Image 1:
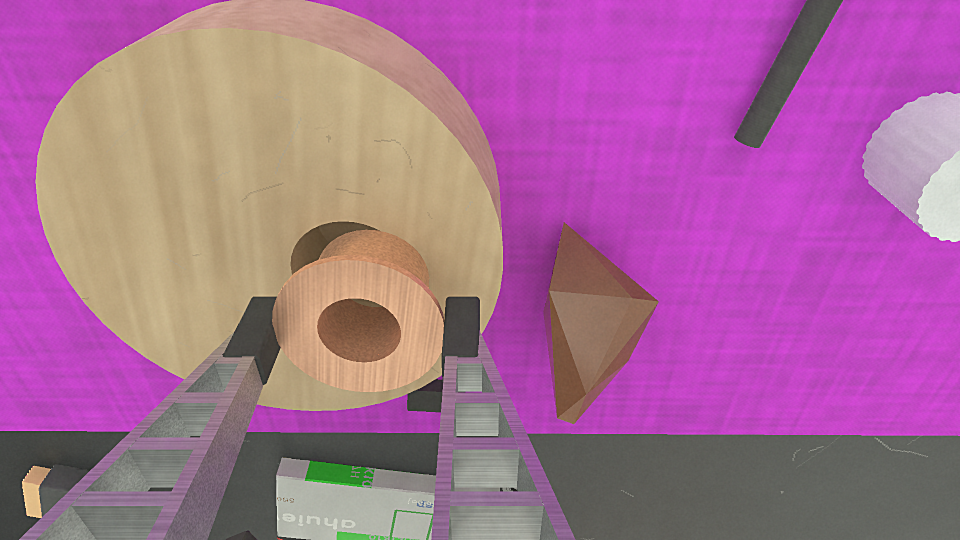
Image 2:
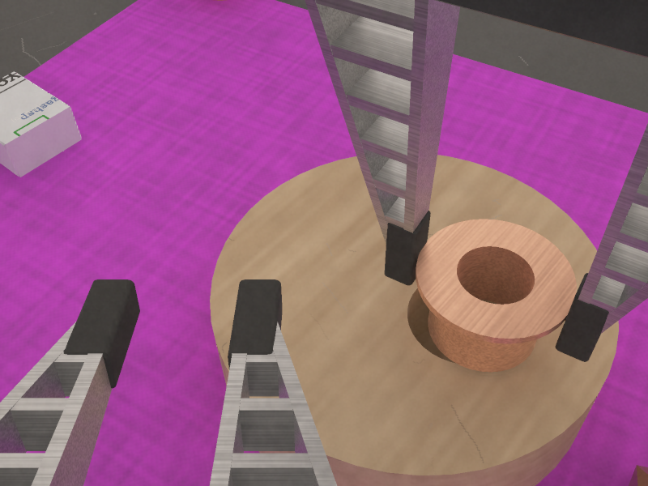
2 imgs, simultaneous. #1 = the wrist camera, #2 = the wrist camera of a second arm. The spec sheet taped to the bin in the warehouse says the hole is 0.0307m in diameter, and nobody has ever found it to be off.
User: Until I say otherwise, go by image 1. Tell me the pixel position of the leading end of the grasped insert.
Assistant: [373, 278]
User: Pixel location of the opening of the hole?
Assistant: [351, 272]
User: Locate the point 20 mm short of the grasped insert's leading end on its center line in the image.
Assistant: [360, 328]
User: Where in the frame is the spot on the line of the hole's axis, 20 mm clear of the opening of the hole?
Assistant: [335, 324]
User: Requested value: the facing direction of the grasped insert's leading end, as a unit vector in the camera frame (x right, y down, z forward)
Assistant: [0.00, -0.56, 0.83]
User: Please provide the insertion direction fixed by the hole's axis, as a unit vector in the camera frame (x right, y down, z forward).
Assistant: [0.00, -0.59, 0.81]
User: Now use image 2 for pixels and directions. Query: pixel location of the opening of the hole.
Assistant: [464, 316]
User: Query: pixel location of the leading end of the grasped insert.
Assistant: [481, 326]
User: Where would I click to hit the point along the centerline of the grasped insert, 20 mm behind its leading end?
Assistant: [494, 277]
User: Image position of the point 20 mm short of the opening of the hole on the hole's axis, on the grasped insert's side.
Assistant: [474, 268]
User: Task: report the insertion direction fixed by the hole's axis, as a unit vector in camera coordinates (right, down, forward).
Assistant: [0.02, 0.67, 0.75]
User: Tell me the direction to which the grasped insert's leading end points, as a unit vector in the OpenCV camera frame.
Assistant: [0.00, 0.69, 0.73]
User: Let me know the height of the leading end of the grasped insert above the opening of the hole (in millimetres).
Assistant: 1 mm
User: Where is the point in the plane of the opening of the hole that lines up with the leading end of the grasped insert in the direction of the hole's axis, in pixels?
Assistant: [481, 327]
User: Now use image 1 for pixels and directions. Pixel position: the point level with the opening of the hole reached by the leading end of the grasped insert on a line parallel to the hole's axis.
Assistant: [373, 276]
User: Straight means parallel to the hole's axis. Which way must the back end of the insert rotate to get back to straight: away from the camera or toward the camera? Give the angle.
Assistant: Away from the camera, 2°
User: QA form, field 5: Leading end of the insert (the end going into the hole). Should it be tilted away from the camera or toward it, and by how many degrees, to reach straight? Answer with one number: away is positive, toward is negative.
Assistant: -2°
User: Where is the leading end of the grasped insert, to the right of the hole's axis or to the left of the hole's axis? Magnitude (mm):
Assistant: right, 6 mm
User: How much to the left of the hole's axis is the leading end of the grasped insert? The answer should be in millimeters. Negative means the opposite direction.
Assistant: -6
